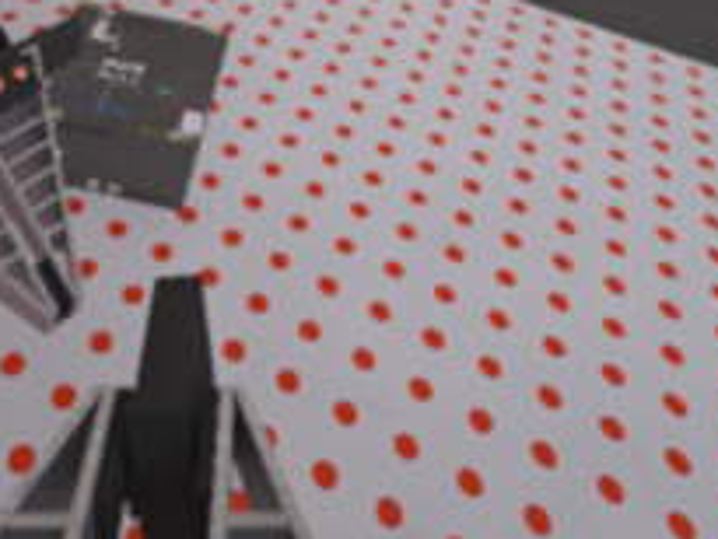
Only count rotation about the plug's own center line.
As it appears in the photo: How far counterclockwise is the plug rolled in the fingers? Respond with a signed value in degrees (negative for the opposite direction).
6
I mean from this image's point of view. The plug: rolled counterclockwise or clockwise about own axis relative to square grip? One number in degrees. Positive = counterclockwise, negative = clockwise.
6
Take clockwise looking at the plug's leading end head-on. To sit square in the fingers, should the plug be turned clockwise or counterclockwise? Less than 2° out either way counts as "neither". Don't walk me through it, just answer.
counterclockwise
